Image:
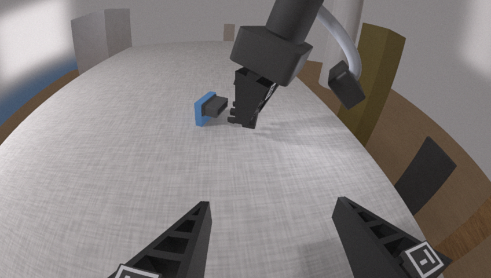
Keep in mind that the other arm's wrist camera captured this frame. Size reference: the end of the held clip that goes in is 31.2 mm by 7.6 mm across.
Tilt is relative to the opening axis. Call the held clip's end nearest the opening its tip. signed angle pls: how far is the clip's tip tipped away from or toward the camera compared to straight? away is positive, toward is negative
-6°
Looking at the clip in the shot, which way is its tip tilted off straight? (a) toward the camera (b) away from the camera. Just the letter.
a
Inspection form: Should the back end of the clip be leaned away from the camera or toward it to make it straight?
The back end should be leaned 6° toward the camera.
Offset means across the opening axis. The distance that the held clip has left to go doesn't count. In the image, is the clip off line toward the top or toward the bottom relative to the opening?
Toward the bottom
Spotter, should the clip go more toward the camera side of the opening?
No
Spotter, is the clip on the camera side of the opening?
Yes
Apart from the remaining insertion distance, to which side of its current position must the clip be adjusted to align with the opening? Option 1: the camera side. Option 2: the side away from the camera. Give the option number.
2
